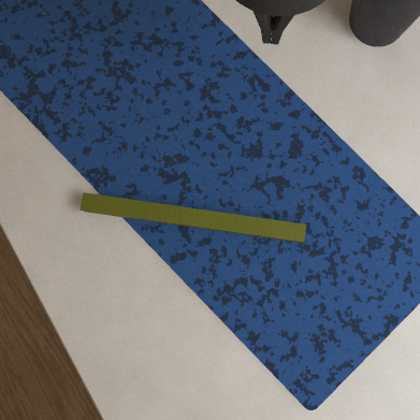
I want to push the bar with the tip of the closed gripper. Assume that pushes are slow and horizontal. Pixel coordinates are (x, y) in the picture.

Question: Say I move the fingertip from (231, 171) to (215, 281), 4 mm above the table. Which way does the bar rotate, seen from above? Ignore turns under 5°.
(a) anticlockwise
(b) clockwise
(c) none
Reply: b
